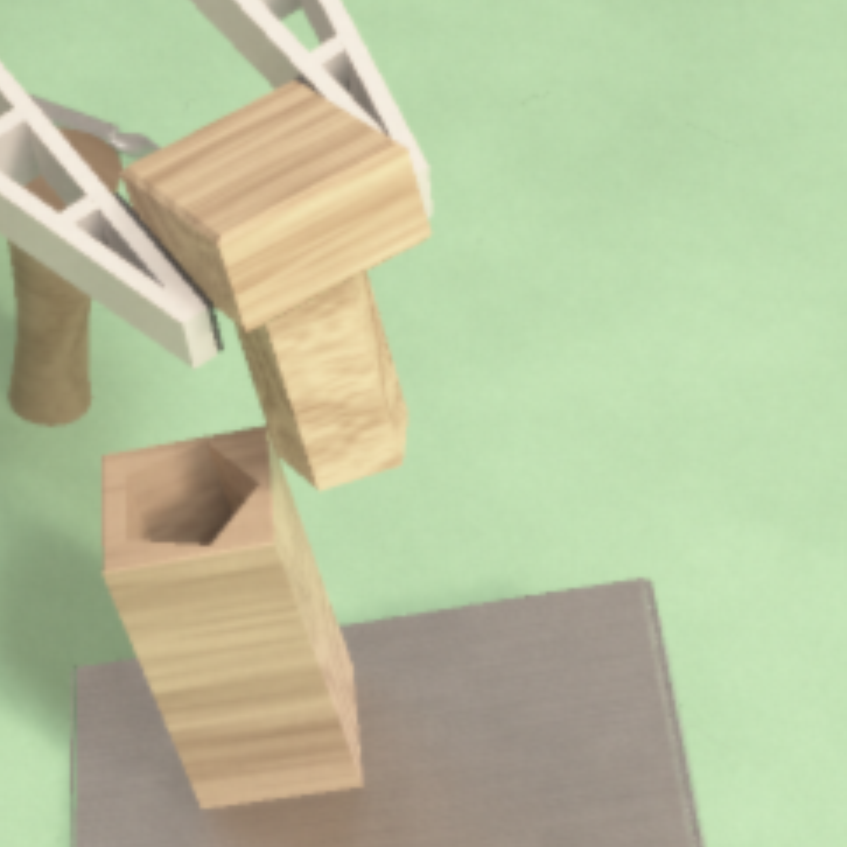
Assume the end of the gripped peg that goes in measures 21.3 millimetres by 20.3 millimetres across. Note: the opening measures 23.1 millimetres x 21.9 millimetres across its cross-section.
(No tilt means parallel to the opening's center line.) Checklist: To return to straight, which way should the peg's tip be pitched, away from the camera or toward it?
The tip should be pitched 9° away from the camera.
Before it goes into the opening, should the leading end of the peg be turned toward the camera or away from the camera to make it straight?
away
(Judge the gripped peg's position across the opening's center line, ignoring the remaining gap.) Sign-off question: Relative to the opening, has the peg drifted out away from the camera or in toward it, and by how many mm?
In toward the camera, 5.9 mm
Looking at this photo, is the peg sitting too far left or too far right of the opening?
It's sitting too far right.
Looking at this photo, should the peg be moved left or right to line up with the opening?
It should be moved left.
